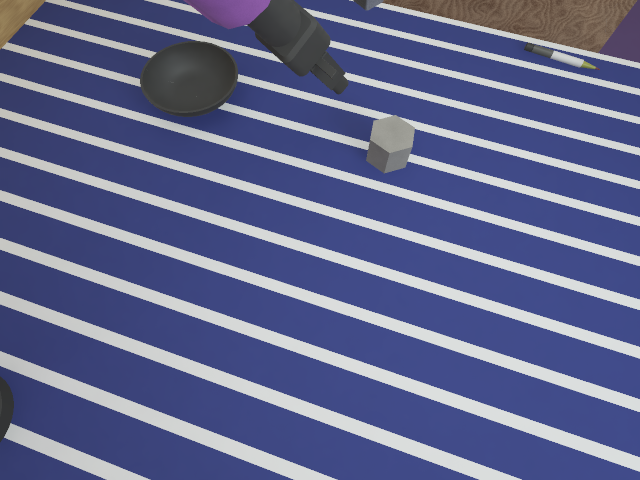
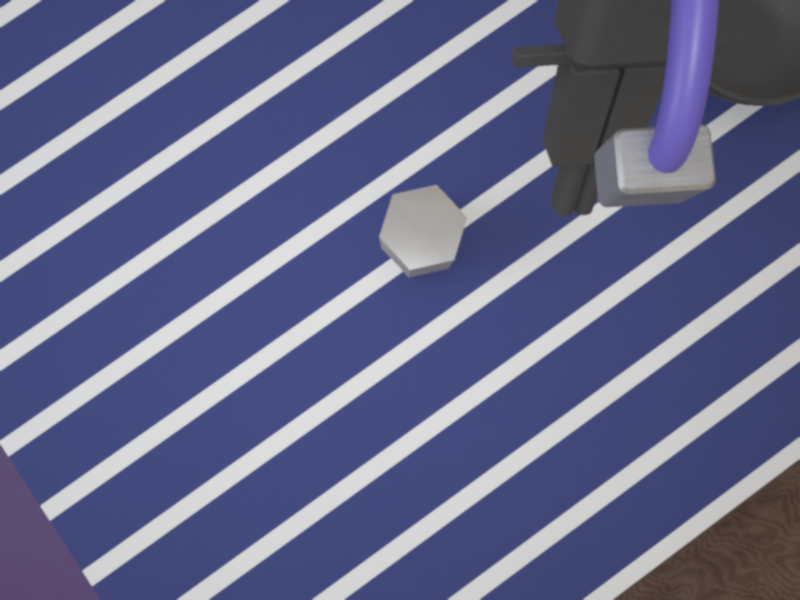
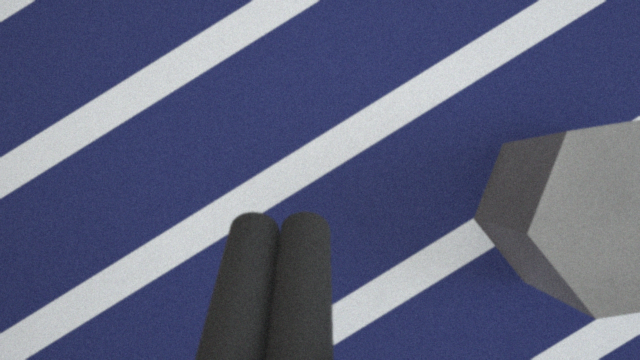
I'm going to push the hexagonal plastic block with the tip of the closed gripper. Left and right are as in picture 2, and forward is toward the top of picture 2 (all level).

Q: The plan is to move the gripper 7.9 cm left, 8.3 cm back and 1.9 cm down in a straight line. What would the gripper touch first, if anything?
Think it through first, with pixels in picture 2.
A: Path of the gripper's tip: [570, 206] to [441, 340]
Height above the table: 5.1 cm to 3.2 cm
Nothing is in the way.
Answer: Nothing
